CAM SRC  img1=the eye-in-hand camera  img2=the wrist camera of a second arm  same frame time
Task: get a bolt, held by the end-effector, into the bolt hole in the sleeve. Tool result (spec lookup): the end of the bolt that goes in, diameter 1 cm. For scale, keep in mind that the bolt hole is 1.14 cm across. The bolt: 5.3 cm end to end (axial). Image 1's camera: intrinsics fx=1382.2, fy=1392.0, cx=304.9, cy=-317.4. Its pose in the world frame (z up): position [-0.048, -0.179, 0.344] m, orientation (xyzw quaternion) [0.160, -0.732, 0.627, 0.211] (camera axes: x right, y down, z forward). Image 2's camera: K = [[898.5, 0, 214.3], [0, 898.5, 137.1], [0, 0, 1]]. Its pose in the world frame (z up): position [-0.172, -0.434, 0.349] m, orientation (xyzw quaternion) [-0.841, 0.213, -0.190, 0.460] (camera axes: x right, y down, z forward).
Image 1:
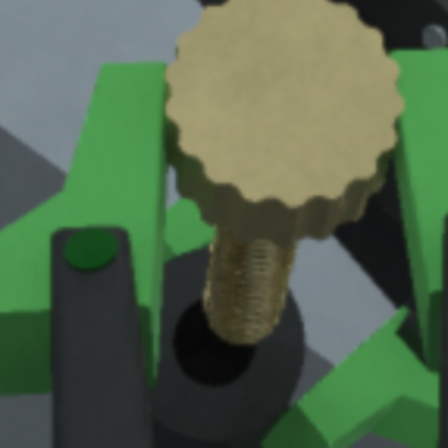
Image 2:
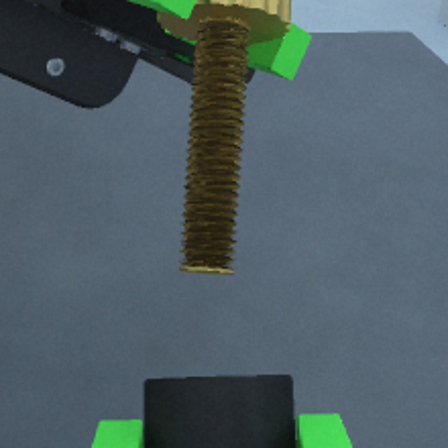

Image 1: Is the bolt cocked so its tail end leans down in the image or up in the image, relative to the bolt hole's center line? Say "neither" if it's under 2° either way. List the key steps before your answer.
Tip at (243, 305)
50 mm back along its center line: (281, 105)
If it were straight, that would be at (283, 167)
The difference has a component of 63.3 px up in the image
At about 9.95 px/mm, that's 63.3 / 9.95 = 6.4 mm
Its tail end leans asin(6.4 / 50) = 7° that way, so its tip points down in the image
Answer: Up

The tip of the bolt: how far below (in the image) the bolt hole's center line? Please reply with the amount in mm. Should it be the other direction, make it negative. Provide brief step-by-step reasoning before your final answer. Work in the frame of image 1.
Tip at (243, 305), bolt hole at (214, 340)
Gap along the axis ≈ 17.2 mm
Pushed straight in, it lands at (233, 339)
Its miss has a component of 1.4 px up in the image
Scale that way ≈ 7.98 px/mm
Offset = 1.4 / 7.98 = 0.2 mm
Answer: -0.2
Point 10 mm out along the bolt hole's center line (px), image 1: (219, 321)
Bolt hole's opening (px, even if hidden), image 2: (218, 377)
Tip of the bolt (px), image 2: (206, 273)
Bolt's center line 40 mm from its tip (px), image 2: (221, 47)
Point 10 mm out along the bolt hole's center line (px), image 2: (216, 316)
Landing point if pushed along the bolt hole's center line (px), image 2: (208, 377)
